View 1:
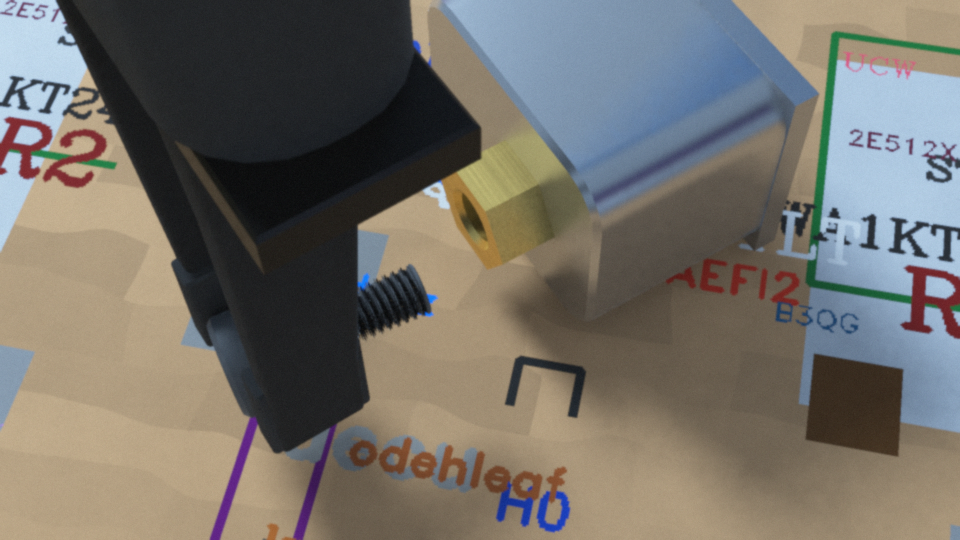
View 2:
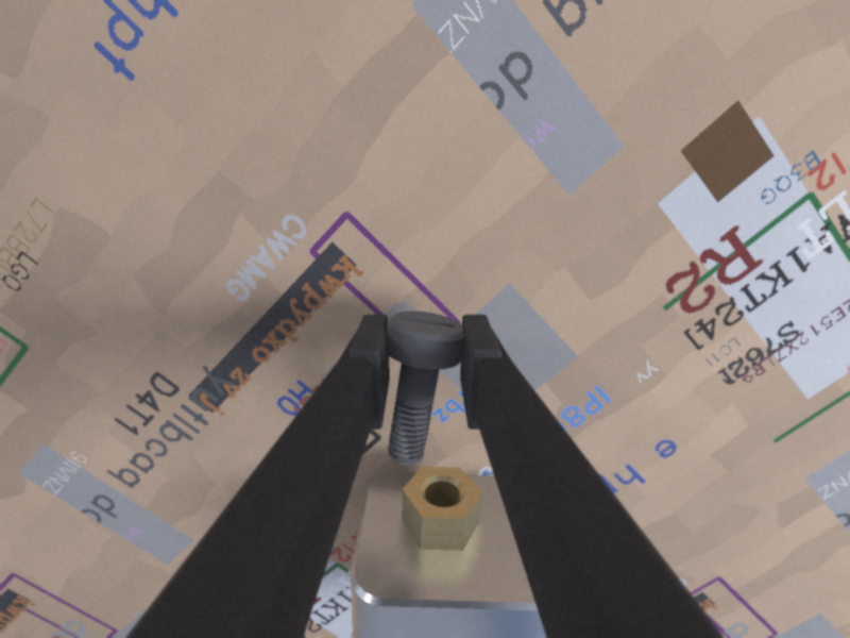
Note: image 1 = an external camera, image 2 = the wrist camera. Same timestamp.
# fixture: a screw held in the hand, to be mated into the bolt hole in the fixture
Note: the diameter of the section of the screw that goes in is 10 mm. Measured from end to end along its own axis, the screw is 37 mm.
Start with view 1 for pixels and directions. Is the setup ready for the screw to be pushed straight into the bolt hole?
Not yet. Swing the screw's rear end 4.7 deg down in the image and 5.5 deg toward the camera, pivoting on its tip. Shift the screw 7.1 mm up in the image and 10.0 mm away from the camera. Then push it straight in.
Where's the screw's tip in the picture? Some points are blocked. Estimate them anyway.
(421, 288)
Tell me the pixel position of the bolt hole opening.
(470, 219)
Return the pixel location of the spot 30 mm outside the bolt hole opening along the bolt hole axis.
(329, 291)
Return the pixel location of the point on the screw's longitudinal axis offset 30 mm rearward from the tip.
(264, 354)
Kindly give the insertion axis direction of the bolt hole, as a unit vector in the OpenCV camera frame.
[0.86, -0.45, 0.25]
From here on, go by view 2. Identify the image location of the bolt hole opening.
(442, 490)
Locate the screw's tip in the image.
(405, 453)
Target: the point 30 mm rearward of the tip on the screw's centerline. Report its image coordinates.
(423, 349)
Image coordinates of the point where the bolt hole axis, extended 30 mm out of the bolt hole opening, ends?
(449, 400)
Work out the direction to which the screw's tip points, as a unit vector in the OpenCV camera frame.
[-0.16, 0.94, 0.30]
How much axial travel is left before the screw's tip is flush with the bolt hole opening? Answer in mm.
16.5 mm
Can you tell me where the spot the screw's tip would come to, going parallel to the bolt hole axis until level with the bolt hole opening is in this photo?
(403, 502)
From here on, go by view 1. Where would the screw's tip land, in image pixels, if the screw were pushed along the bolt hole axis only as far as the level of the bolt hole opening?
(500, 246)
